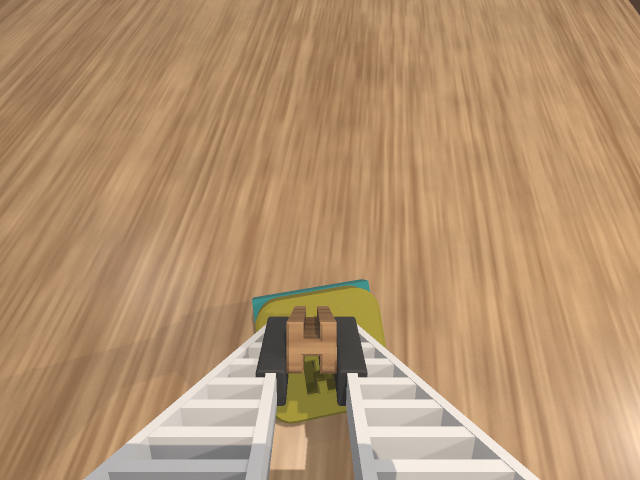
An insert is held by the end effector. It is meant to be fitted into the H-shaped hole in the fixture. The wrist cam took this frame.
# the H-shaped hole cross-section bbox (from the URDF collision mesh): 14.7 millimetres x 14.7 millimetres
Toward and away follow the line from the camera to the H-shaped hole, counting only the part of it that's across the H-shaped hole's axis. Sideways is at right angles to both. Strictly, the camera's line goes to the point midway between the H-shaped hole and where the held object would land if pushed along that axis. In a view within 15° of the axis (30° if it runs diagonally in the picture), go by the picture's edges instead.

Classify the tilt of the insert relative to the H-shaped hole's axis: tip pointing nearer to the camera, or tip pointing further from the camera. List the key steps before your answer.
Tip at (311, 322)
50 mm back along its center line: (311, 344)
If it were straight, that would be at (331, 351)
The difference has a component of 15.2 px nearer to the camera
At about 3.34 px/mm, that's 15.2 / 3.34 = 4.6 mm
Its back end leans asin(4.6 / 50) = 5° that way, so its tip points further from the camera
=> Further
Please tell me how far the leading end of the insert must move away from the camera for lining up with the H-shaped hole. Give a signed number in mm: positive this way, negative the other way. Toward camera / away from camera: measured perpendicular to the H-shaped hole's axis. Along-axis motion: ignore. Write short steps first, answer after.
Tip at (311, 322), H-shaped hole at (320, 376)
Gap along the axis ≈ 9.9 mm
Pushed straight in, it lands at (309, 318)
Its miss has a component of 56.1 px nearer to the camera
Scale that way ≈ 2.16 px/mm
Offset = 56.1 / 2.16 = 26.0 mm
=> 26.0
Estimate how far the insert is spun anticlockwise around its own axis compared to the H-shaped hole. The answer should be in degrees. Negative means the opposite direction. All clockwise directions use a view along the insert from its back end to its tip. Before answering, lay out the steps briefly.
Across its tip, its midline runs from (296, 322) to (326, 322)
Matched to the H-shaped hole, that would run from (297, 324) to (326, 320)
So it's rolled about 9° clockwise
=> -9
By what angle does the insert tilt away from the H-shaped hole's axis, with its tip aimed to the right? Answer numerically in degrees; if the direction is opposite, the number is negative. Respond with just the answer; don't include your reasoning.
5
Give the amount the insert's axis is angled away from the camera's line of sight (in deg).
7
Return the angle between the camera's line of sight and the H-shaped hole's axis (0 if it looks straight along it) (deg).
19
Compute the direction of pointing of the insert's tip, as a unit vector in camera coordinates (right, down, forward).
[0.00, 0.09, 1.00]
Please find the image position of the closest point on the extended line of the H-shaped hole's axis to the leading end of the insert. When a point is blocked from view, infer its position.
(324, 383)
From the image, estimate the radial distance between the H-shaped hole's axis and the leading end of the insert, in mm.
26.9
